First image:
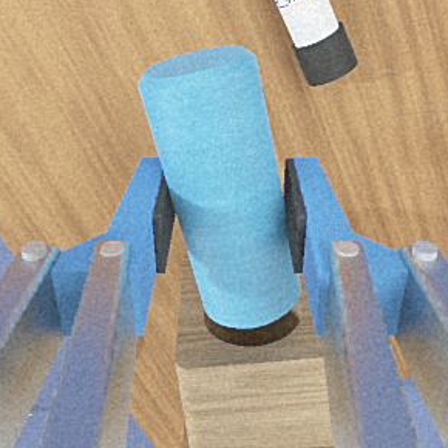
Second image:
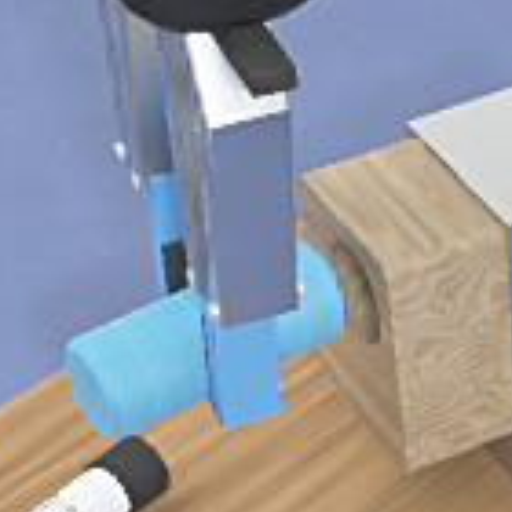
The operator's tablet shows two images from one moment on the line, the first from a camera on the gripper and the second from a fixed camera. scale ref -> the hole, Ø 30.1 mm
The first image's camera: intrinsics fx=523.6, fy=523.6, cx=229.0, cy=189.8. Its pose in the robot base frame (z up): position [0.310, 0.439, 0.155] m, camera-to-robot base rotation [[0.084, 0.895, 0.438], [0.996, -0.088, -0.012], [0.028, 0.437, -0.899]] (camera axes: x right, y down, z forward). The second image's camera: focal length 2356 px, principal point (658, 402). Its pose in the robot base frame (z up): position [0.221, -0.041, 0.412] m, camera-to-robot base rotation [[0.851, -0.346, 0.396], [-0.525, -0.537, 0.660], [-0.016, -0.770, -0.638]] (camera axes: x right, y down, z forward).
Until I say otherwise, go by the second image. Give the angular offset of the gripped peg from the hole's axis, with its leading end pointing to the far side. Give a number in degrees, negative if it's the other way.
6
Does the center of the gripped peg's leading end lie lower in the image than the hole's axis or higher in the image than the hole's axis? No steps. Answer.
higher
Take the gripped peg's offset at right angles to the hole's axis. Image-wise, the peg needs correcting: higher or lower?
Lower
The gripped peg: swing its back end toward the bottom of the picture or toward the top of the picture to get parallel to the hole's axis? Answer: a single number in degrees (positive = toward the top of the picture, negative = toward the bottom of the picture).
5
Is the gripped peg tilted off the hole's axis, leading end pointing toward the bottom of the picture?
no
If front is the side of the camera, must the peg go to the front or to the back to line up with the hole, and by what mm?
To the back, 3.2 mm.
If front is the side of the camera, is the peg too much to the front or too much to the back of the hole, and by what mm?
Too much to the front, 3.2 mm.
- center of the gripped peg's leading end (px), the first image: (253, 299)
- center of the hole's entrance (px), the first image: (252, 311)
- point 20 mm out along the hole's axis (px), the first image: (247, 257)
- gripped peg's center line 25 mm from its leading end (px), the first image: (235, 226)
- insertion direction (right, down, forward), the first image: [0.08, 0.90, 0.44]
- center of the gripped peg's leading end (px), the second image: (321, 285)
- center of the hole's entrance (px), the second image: (355, 292)
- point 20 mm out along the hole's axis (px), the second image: (288, 317)
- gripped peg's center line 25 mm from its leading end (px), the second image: (241, 322)
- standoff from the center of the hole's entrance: 9.3 mm
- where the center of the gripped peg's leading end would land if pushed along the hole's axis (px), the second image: (352, 274)
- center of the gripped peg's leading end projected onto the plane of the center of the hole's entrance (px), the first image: (255, 324)
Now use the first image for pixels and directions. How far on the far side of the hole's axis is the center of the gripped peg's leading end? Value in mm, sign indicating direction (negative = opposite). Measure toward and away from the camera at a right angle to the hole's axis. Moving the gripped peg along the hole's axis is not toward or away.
-5.8
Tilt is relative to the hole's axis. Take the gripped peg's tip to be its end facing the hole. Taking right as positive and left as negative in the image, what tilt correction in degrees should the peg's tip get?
-7°
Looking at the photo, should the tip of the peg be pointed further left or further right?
It should be pointed further left.
